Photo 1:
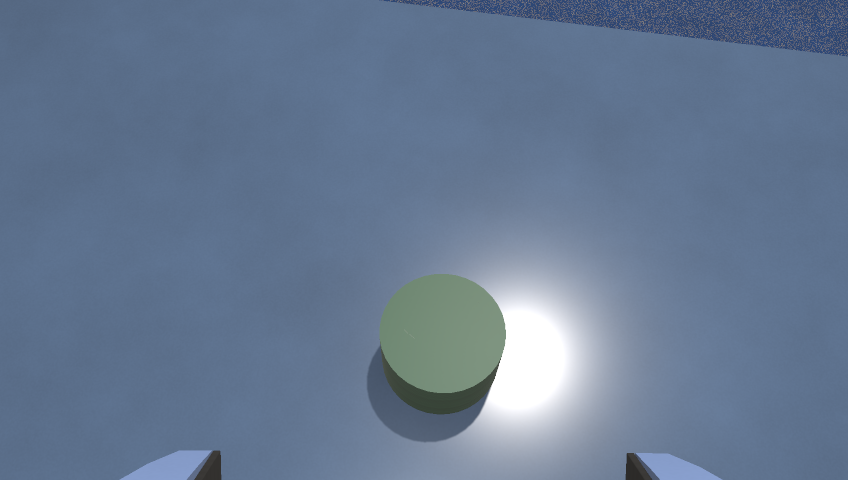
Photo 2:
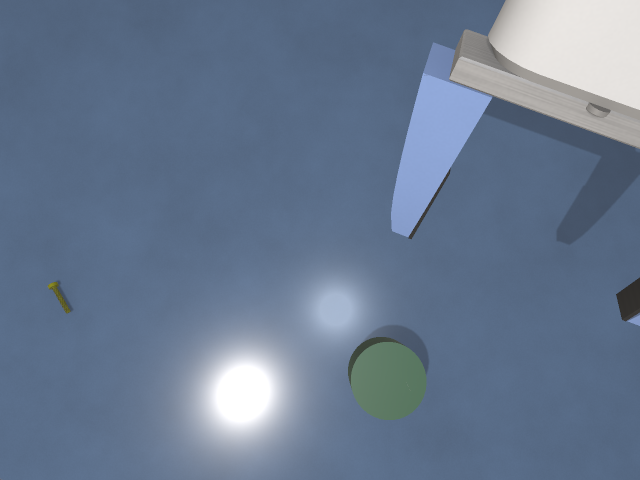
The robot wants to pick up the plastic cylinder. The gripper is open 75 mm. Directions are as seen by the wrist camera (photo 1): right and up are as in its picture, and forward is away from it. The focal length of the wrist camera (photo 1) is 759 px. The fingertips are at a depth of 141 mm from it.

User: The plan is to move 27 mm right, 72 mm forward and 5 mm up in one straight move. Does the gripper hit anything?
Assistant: No
